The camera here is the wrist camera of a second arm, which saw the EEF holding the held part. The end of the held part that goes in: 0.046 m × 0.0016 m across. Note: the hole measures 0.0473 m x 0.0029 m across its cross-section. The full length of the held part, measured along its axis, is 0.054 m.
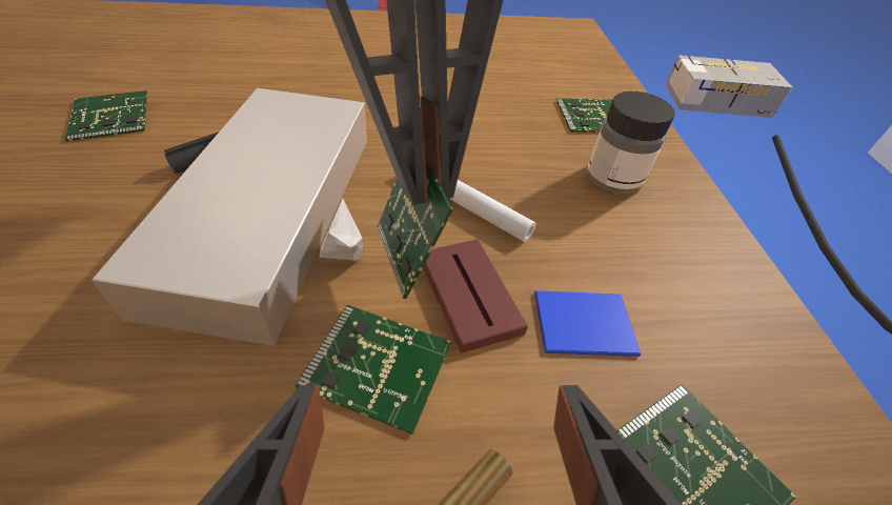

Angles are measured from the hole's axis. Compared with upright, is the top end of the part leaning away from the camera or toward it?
away

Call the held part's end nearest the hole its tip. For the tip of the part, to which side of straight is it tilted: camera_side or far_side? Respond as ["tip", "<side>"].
["tip", "camera_side"]

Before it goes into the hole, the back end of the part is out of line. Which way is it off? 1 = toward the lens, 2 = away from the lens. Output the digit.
2

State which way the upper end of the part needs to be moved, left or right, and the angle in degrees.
Left, 18 degrees

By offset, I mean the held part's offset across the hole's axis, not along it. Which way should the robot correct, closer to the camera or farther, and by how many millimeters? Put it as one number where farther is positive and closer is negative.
-1.5 mm

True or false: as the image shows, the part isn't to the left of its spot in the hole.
False

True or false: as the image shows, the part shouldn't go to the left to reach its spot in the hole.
True
